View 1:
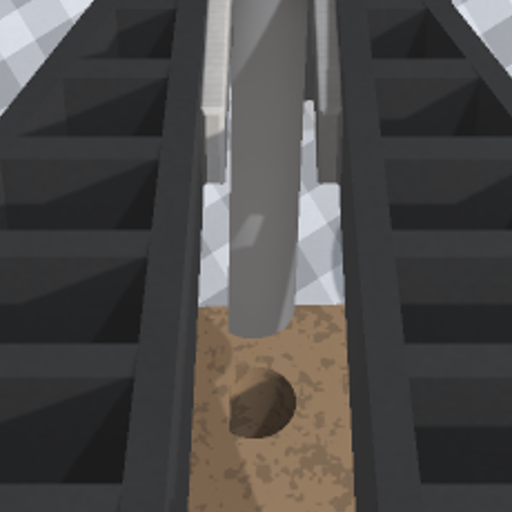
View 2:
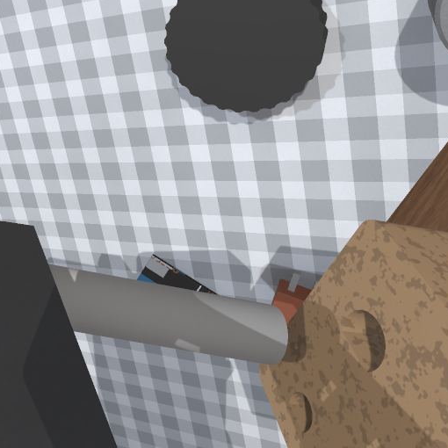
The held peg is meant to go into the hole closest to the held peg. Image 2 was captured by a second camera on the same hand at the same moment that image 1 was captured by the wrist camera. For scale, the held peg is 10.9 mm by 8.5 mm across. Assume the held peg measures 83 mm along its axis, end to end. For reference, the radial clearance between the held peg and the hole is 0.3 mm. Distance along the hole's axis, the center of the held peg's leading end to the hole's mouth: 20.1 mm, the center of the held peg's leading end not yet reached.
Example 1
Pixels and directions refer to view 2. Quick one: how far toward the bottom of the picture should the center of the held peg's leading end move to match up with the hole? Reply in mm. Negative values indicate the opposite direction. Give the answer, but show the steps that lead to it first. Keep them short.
Tip at [270, 334], hole at [362, 340]
Gap along the axis ≈ 20.1 mm
Pushed straight in, it lands at [366, 347]
Its miss has a component of 6.3 px toward the bottom of the picture
Scale that way ≈ 5.48 px/mm
Offset = 6.3 / 5.48 = 1.1 mm
=> -1.1

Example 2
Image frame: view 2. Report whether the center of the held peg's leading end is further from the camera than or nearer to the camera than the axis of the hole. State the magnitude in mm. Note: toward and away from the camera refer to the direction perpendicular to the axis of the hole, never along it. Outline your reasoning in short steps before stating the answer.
View 2: tip at [270, 334], hole at [362, 340]
View 1: tip at [252, 304], hole at [254, 401]
Let g be the gap along the axis, d the offset away from view 2's camera, and s the offset downward in view 2
s ≈ 1.2 mm
In view 2 it looks 15.0 mm out along the axis: 0.77 g + 0.64 d = 15.0
In view 1 it looks -0.1 mm across the axis (right is positive): -0.77 d - 0.64 s = -0.1
Solving: g = 20.2 mm, d = -0.9 mm
=> 0.9 mm nearer
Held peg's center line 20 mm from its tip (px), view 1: [255, 185]
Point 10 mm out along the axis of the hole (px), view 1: [253, 350]
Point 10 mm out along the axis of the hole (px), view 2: [315, 334]
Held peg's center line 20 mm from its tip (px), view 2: [171, 316]
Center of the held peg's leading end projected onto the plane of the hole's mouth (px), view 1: [253, 410]
